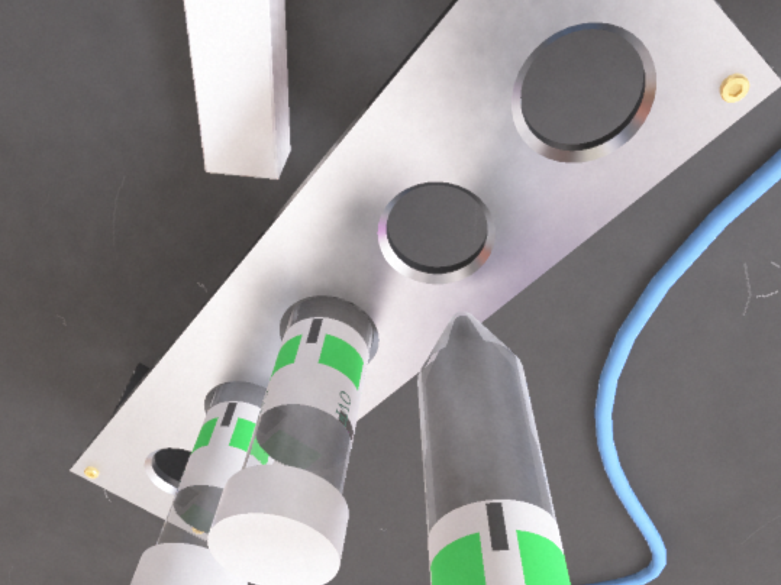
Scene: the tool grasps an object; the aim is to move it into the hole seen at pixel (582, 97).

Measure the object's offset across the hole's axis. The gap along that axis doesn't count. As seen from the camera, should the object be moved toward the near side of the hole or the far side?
near
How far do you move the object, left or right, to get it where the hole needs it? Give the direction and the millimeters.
23.1 mm right
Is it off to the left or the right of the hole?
left
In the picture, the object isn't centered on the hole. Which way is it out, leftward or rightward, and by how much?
Leftward, 23.1 mm
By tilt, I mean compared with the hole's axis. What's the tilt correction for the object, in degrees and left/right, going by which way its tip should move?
7° right
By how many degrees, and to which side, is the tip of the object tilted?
7° to the left
